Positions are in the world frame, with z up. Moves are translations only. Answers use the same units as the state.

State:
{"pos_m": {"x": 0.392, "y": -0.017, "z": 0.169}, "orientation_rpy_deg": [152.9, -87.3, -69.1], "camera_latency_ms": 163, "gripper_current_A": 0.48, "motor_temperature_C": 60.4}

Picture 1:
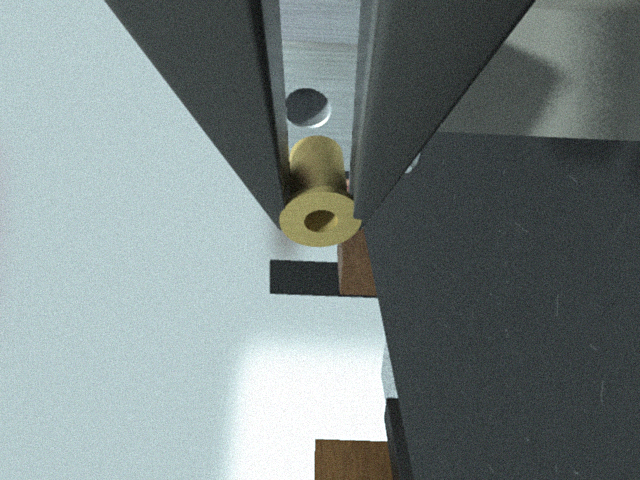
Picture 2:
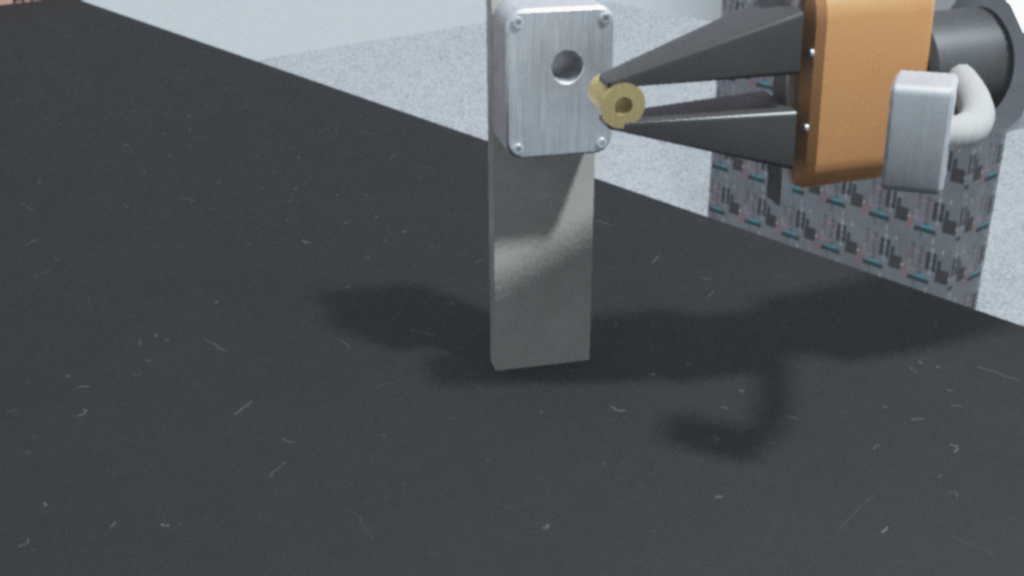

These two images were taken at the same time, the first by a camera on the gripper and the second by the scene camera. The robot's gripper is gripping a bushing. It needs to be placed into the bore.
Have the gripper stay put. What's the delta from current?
{"x": 0.000, "y": 0.000, "z": 0.000}
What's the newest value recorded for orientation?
[152.9, -87.3, -69.1]
